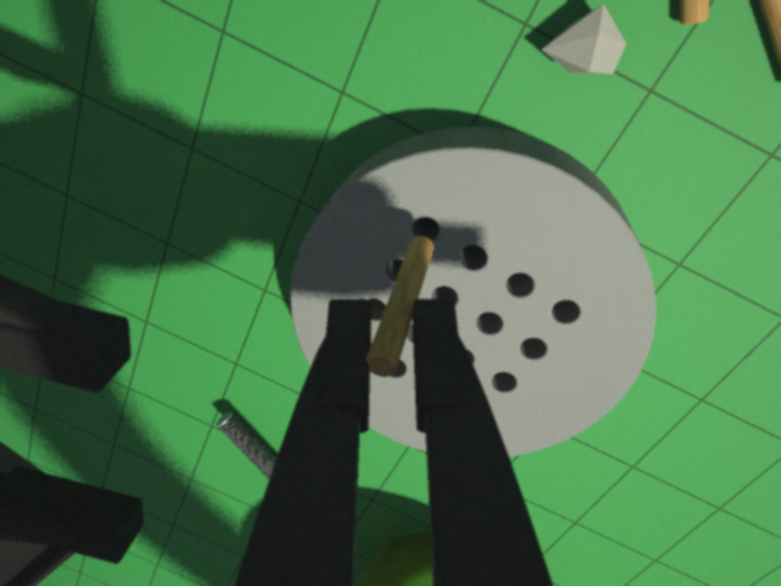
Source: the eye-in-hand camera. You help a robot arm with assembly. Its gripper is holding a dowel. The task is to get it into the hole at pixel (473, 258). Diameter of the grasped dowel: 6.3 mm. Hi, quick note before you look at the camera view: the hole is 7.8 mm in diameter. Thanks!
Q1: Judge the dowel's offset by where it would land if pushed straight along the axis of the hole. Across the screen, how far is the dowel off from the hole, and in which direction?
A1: 14.0 mm to the left

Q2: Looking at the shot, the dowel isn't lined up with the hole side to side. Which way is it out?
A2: Left

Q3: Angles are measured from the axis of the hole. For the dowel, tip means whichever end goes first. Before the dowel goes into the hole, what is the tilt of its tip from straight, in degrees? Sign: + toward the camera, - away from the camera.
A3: +6°

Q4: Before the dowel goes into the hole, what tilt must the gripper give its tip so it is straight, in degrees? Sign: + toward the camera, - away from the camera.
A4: -6°

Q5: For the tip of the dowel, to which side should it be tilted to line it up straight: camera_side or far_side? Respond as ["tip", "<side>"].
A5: ["tip", "far_side"]

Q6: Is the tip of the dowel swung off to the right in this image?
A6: Yes.

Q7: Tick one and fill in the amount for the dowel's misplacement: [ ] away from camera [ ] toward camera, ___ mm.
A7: Toward camera, 5.9 mm

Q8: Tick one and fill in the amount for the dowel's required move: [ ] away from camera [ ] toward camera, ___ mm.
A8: Away from camera, 5.9 mm
